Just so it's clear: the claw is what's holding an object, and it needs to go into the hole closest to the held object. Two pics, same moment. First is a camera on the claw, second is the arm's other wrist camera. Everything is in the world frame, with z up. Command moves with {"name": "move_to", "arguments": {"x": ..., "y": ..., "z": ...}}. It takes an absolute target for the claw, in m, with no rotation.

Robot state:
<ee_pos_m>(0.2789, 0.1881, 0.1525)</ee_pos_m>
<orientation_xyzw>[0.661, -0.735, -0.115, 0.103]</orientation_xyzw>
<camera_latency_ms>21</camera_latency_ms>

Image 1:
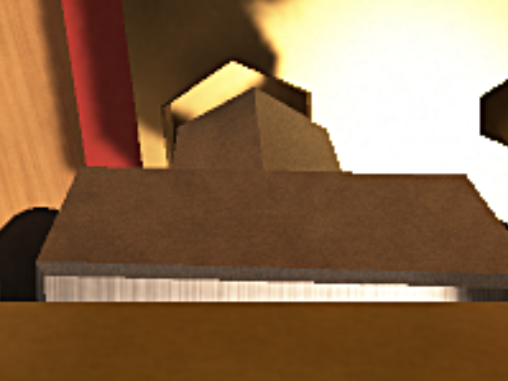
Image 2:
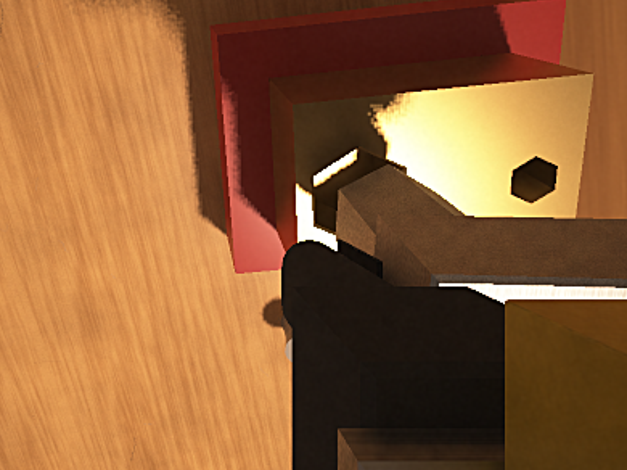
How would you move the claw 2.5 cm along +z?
{"name": "move_to", "arguments": {"x": 0.2789, "y": 0.1881, "z": 0.1775}}

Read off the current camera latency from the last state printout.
21 ms
